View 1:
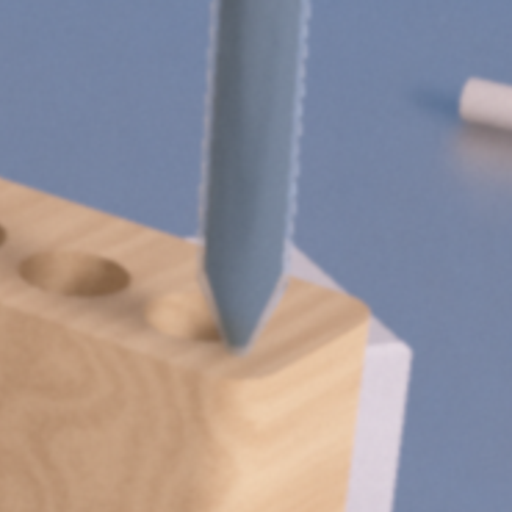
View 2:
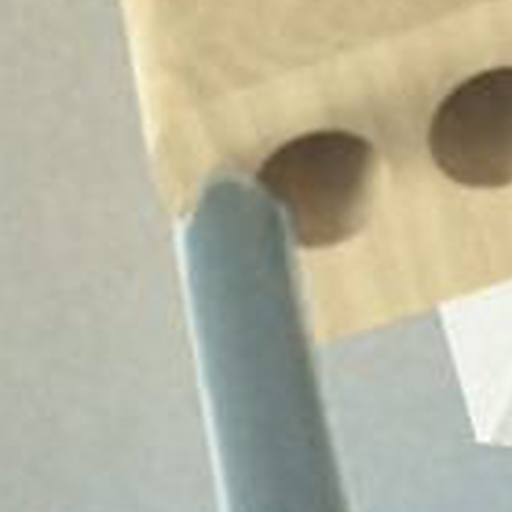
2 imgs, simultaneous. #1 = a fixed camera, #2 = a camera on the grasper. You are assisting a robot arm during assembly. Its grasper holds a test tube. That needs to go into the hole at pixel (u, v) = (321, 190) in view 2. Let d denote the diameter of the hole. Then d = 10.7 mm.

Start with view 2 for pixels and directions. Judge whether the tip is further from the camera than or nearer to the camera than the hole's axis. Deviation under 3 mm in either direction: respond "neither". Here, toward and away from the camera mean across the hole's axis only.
Nearer
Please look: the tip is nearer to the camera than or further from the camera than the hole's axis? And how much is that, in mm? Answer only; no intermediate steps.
Nearer, 4 mm
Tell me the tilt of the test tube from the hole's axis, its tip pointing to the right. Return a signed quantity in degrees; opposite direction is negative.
0
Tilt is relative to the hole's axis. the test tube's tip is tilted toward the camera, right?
no
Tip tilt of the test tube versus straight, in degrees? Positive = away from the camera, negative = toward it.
+4°
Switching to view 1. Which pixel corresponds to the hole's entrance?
(201, 317)
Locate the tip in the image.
(237, 351)
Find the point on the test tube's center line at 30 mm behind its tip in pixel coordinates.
(257, 49)
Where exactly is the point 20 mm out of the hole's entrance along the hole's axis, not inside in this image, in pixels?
(223, 116)
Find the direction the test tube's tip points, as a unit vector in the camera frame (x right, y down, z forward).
[0.00, 0.90, 0.44]
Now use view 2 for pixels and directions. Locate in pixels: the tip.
(220, 174)
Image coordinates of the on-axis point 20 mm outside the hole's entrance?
(364, 365)
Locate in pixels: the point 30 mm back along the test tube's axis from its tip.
(271, 426)
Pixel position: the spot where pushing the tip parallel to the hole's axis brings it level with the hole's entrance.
(220, 172)
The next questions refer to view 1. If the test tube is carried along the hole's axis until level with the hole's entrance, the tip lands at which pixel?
(237, 353)
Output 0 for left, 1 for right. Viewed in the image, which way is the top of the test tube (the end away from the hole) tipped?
0
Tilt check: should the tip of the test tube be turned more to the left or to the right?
left
